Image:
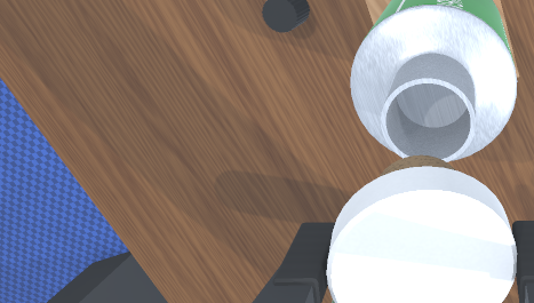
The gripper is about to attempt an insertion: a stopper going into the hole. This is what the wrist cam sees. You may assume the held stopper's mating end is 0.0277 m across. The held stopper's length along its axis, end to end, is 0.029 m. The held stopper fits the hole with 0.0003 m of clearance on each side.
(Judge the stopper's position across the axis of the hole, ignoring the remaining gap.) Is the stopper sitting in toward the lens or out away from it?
in
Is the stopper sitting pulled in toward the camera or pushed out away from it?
Pulled in toward the camera, 1 mm.
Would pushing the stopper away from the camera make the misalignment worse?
No
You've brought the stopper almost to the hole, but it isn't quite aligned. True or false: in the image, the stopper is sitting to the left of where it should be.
False
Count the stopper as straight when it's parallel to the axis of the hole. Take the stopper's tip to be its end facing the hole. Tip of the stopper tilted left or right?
Left
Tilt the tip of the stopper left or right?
Right
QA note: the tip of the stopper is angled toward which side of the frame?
Left
